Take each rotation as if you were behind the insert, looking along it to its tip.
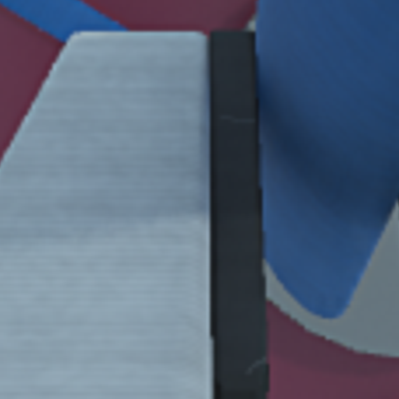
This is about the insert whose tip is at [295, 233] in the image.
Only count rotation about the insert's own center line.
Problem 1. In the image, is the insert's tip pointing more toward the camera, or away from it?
Away
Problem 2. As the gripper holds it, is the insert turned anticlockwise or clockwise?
Anticlockwise
